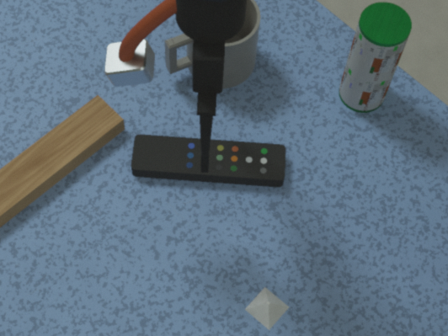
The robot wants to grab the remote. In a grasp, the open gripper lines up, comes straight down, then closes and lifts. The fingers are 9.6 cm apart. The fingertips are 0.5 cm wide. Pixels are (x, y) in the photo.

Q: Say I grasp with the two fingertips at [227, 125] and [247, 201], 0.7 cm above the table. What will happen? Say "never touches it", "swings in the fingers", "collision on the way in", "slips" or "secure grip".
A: secure grip
